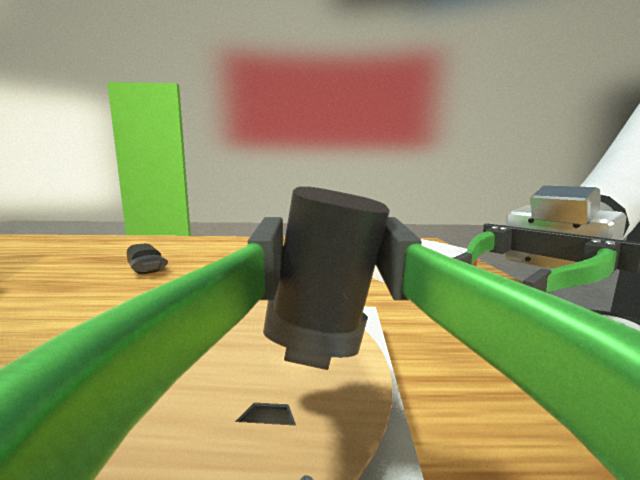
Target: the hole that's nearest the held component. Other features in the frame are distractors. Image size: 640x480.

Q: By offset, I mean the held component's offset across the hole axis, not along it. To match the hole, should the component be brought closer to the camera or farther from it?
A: Closer

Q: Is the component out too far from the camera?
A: Yes

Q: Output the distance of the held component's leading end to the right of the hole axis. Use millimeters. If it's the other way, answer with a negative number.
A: 14.1

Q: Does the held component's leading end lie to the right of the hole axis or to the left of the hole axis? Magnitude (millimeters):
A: 14.1 mm right

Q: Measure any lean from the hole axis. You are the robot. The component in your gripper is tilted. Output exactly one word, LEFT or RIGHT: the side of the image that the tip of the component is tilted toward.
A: LEFT

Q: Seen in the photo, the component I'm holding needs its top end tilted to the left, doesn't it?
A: Yes

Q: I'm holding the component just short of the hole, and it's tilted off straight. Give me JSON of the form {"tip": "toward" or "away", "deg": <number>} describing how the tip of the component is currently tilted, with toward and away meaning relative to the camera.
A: {"tip": "away", "deg": 6.6}

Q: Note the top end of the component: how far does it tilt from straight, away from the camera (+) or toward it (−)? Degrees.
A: -6.6°

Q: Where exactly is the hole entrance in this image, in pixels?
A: (268, 413)

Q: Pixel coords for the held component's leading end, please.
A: (306, 360)

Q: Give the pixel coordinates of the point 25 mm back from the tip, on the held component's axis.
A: (319, 300)

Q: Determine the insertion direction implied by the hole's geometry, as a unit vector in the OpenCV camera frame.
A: [-0.01, 0.98, 0.21]

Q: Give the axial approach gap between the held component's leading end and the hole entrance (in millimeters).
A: 16.1

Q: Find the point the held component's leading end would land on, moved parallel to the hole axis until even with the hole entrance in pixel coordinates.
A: (306, 398)

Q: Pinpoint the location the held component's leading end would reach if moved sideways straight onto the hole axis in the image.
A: (267, 372)
